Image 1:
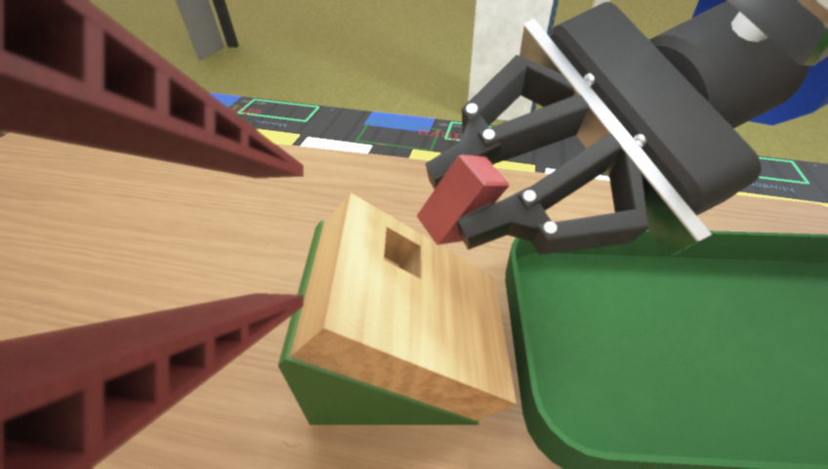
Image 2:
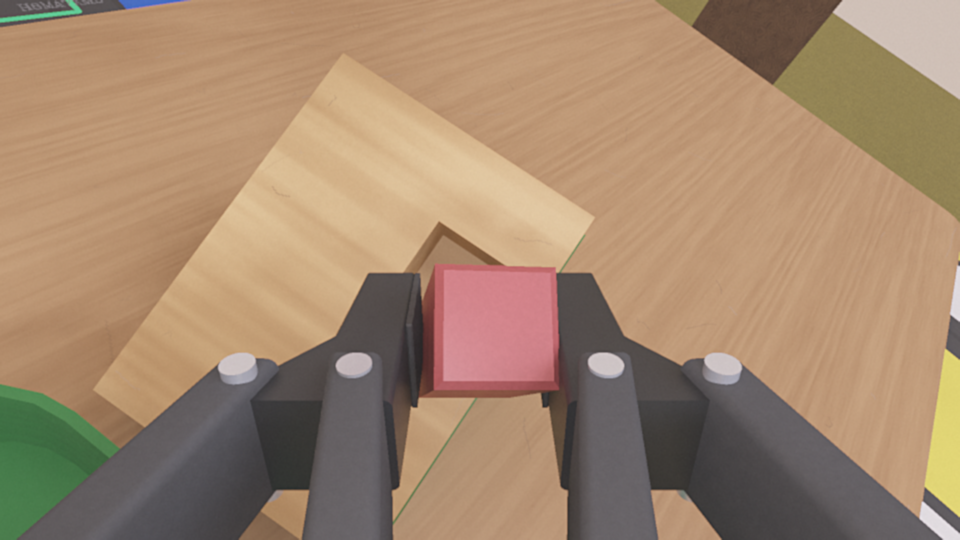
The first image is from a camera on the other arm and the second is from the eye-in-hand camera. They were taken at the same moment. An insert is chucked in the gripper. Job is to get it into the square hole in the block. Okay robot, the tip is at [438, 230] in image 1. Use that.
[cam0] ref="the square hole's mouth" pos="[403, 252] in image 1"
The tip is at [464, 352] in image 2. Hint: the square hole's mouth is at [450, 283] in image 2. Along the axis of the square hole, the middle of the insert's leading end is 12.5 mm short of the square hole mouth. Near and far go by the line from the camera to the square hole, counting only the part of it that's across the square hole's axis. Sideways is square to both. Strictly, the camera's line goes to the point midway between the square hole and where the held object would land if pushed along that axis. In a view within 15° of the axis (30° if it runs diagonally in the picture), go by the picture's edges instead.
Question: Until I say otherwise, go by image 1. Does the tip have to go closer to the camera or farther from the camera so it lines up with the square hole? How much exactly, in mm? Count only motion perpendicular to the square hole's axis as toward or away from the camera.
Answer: closer, 15 mm
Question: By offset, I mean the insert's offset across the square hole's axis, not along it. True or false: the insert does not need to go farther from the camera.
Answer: True
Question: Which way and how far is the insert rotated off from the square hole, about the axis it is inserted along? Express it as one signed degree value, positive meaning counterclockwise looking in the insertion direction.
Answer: +34.0°
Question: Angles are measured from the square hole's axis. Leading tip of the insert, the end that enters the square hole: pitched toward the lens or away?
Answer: Away
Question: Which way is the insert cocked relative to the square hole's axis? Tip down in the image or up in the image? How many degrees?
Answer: down, 10.4°
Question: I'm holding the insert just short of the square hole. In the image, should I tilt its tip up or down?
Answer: Up
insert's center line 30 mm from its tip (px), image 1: [475, 181]
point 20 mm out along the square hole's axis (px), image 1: [432, 227]
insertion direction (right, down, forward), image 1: [-0.63, 0.55, 0.55]
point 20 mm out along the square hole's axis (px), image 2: [446, 272]
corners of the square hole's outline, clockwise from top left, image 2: [438, 220], [514, 271], [462, 348], [386, 296]
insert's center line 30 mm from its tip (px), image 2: [489, 332]
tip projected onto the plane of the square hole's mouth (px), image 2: [465, 351]
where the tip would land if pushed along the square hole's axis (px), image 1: [421, 244]
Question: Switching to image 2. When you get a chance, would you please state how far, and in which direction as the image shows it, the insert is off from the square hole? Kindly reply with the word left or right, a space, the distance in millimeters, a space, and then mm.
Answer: right 3 mm
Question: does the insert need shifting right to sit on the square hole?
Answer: no
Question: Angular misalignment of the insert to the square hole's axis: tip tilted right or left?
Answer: left
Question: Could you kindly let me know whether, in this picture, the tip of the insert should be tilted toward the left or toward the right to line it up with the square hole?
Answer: The tip should be tilted toward the right.
